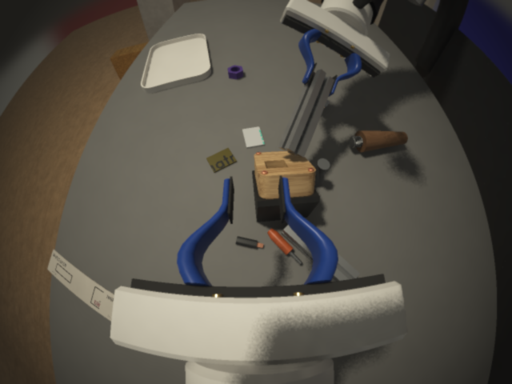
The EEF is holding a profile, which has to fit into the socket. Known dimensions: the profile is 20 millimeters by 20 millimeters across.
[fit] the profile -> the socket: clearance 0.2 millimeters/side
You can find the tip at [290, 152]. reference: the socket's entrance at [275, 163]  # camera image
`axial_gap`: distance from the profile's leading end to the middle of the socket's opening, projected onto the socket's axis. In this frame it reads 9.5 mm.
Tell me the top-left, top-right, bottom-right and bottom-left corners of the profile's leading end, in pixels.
[277, 147], [288, 148], [304, 157], [292, 155]
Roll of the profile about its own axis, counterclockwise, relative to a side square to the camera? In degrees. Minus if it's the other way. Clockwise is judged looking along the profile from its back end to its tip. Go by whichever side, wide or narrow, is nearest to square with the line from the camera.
+31
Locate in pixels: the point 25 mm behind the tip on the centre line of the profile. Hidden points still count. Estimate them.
[300, 129]
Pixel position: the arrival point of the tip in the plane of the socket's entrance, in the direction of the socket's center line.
[290, 161]
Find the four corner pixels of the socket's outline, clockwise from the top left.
[264, 161], [284, 160], [288, 167], [266, 168]
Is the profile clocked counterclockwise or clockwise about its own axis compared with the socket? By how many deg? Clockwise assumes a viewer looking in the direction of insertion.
16 degrees counterclockwise
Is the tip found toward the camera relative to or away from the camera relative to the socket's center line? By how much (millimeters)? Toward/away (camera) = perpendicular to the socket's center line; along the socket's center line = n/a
Hard to tell from this view: probably between 1 mm away and 13 mm away. I'd look again from closer, or from another side.
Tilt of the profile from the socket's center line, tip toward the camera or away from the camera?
toward
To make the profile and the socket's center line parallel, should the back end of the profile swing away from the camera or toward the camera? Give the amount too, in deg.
25 degrees toward
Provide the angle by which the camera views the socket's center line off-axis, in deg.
70
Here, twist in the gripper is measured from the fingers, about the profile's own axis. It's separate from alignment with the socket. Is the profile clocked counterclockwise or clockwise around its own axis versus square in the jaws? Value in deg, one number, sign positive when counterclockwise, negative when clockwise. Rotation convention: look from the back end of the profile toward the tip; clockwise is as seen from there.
+16
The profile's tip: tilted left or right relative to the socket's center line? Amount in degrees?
23 degrees left
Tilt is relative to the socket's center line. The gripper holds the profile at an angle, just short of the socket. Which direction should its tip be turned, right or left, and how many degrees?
Right, 23 degrees
